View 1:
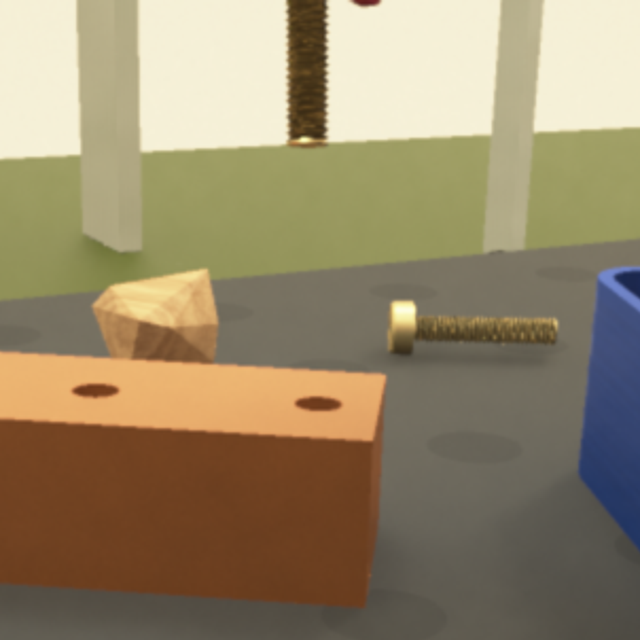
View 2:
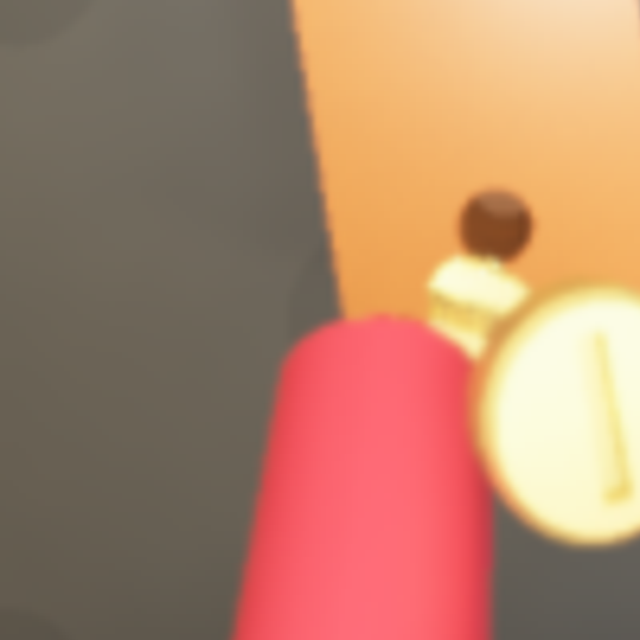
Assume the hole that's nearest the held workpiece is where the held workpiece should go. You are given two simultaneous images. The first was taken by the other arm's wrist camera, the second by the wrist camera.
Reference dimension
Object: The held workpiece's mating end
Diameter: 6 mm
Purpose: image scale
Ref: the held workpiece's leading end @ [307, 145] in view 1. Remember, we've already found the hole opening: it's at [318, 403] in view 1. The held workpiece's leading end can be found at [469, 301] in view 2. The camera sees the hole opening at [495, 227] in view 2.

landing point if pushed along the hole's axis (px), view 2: [495, 197]
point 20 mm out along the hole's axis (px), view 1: [322, 265]
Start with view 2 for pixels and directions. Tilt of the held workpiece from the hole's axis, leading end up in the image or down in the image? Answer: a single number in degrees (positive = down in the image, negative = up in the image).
6
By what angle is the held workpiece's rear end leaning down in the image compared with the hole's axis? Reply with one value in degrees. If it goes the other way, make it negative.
-6
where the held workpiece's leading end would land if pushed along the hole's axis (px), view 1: [300, 401]
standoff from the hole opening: 36 mm
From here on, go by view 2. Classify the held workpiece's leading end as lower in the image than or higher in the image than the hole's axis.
higher
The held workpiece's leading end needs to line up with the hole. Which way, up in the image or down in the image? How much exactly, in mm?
down, 3 mm
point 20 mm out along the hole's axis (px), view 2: [482, 281]
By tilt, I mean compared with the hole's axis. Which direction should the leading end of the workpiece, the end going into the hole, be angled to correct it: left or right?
right
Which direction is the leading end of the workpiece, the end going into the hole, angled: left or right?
left
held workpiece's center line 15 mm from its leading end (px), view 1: [307, 30]
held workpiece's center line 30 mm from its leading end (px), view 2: [573, 390]
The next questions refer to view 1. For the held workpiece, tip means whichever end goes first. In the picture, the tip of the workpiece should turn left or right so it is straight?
left
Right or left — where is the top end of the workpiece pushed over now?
It is pushed over to the left.
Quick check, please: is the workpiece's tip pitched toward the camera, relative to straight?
Yes
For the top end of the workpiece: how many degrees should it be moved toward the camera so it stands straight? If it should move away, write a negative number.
+15°
